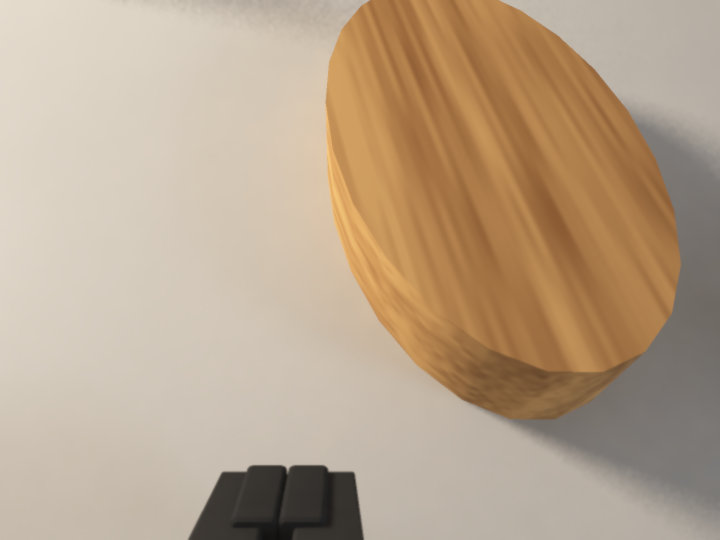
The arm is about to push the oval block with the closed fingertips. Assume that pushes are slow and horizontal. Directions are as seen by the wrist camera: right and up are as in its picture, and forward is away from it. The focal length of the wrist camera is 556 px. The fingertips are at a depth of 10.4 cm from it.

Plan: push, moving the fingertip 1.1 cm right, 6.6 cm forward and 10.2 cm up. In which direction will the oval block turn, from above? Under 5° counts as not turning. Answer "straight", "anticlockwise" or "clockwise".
clockwise

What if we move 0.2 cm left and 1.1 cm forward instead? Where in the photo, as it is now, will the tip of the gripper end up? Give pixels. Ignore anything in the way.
(284, 502)

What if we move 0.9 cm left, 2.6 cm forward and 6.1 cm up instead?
(265, 216)
